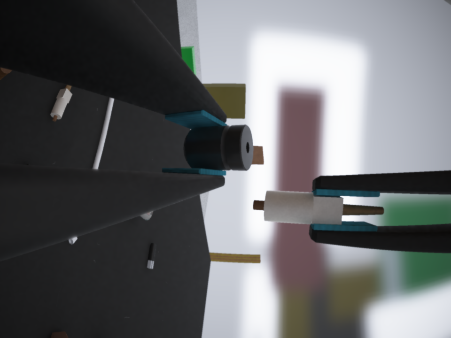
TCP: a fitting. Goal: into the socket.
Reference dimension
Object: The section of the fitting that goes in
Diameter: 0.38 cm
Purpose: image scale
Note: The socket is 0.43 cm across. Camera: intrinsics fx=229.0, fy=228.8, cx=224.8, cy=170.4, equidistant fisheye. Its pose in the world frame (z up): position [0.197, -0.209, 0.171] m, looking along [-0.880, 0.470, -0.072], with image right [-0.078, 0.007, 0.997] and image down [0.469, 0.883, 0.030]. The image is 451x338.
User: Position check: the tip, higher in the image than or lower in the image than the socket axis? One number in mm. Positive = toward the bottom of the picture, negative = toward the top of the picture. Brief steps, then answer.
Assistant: Tip at (253, 204), socket at (247, 147)
Gap along the axis ≈ 3.1 mm
Pushed straight in, it lands at (245, 204)
Its miss has a component of 57.1 px toward the bottom of the picture
Scale that way ≈ 2.67 px/mm
Offset = 57.1 / 2.67 = 21.4 mm
Answer: +21.4
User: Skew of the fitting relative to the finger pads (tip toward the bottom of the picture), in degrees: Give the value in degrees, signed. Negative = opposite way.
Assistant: 0
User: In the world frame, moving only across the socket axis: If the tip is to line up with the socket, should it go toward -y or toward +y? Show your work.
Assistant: Move toward the bottom of the picture ≈ -21.4 mm, along [0.49, 0.87, 0.01]
Move further from the camera ≈ 0.9 mm, along [-0.83, 0.46, 0.30]
y: -21.4 × 0.87 + 0.9 × 0.46 = -18.2 mm
Answer: -y
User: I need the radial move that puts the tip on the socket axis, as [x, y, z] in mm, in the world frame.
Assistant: [-11.2, -18.2, 0.1]
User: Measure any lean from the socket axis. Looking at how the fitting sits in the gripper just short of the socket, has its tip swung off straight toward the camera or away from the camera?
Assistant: Its tip has swung 4° toward the camera.
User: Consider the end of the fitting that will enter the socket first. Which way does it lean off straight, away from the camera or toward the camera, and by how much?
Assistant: Toward the camera, 4°
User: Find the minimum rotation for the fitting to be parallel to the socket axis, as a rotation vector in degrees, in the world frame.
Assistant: [3, 3, 0]
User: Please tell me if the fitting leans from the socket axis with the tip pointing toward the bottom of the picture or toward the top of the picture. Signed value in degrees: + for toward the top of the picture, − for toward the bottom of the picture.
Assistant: +1
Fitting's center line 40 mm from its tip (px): (360, 210)
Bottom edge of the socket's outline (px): (247, 153)
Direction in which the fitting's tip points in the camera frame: [-0.95, -0.04, 0.30]
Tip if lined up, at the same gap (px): (255, 147)
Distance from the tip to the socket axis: 21.4 mm
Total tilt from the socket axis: 4°
